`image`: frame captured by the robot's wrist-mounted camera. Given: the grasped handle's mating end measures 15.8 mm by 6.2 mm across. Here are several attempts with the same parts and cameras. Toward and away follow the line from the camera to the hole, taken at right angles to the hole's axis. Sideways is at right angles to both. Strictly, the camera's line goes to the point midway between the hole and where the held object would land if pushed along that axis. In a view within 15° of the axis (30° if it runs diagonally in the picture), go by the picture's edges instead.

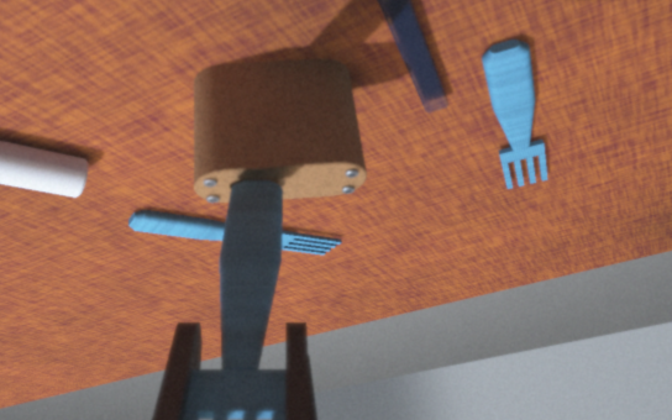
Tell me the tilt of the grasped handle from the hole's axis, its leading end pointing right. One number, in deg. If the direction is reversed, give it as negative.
5
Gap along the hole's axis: 1 mm

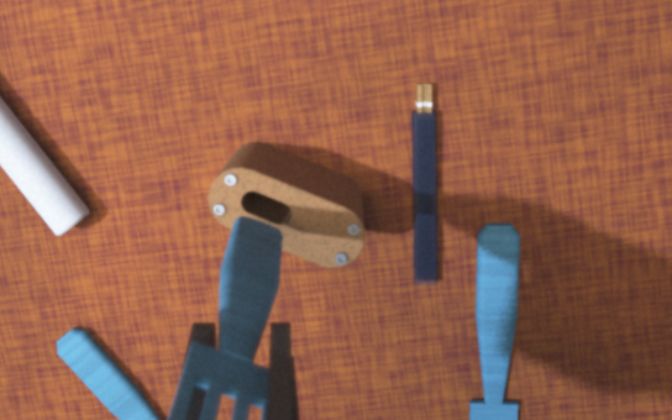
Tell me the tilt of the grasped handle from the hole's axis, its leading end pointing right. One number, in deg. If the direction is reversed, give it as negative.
-4
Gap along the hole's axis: 11 mm

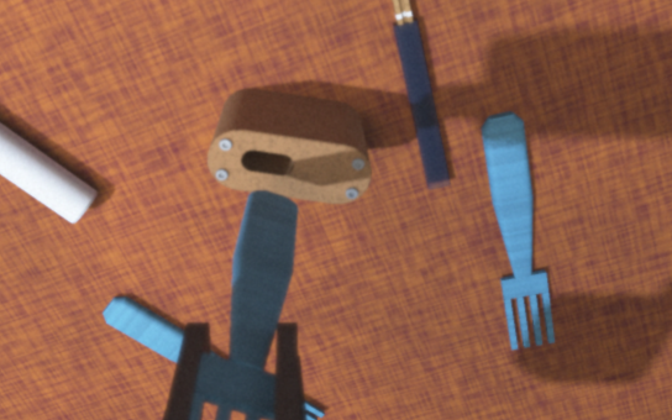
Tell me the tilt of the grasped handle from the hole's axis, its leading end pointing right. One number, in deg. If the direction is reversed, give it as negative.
2
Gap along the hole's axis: 14 mm
